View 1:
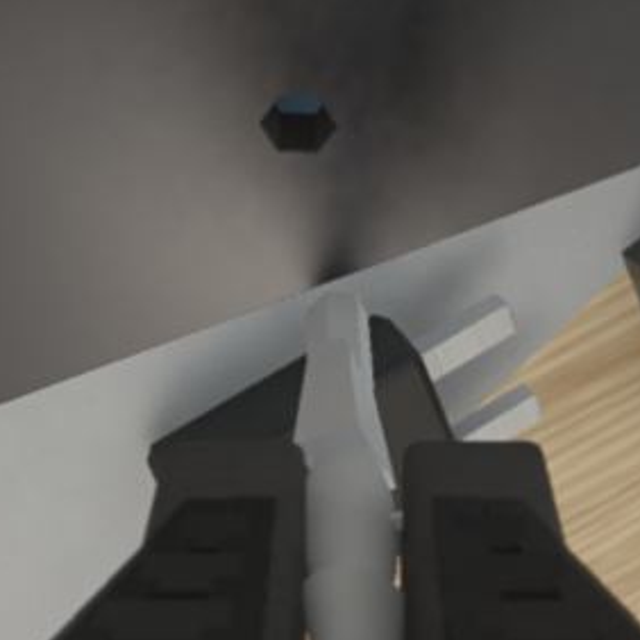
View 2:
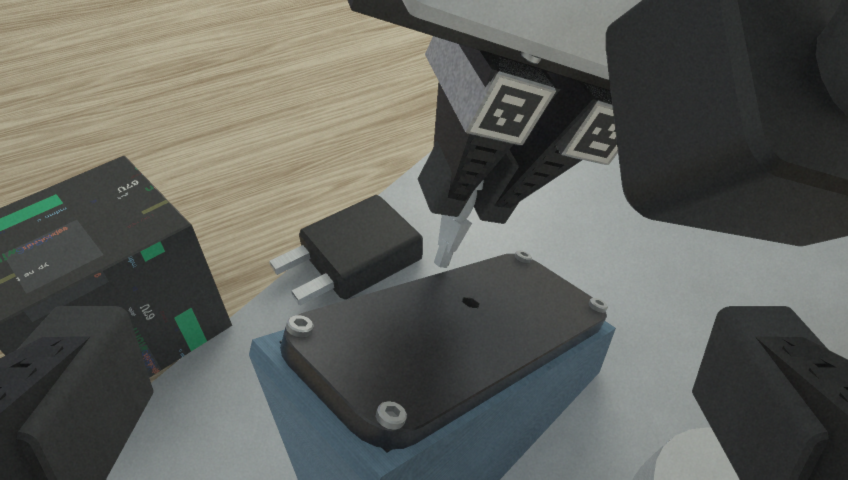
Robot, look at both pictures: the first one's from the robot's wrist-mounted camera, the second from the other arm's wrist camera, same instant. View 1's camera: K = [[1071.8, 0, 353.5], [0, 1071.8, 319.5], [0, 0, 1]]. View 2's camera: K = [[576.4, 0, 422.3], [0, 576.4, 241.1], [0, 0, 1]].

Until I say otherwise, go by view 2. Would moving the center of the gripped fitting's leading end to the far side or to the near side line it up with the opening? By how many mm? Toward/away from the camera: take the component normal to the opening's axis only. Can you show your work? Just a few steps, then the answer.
View 2: tip at (441,264), opening at (470,302)
View 1: tip at (336,310), opening at (298,125)
Let g be the gap along the axis, d the offset away from view 2's camera, and s the offset to the right in view 2
s ≈ -13.3 mm
In view 2 it looks 8.1 mm out along the axis: 0.87 g + 0.48 d + 0.02 s = 8.1
In view 1 it looks 3.9 mm across the axis (right is positive): -0.52 d - 0.85 s = 3.9
Solving: g = 1.8 mm, d = 14.2 mm
Answer: 14.2 mm to the near side

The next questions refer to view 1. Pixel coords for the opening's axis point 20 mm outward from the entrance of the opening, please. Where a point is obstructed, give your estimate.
(295,297)

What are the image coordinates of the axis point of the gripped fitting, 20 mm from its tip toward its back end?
(347,489)

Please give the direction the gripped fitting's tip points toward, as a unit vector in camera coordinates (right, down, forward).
[-0.05, -0.71, 0.70]

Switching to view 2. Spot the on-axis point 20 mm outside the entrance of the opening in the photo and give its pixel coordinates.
(493,247)

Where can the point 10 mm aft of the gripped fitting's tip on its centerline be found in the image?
(450,238)

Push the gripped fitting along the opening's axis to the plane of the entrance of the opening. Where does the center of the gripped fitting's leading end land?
(439,268)

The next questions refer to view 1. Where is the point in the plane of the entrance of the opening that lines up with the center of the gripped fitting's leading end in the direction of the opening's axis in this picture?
(336,298)
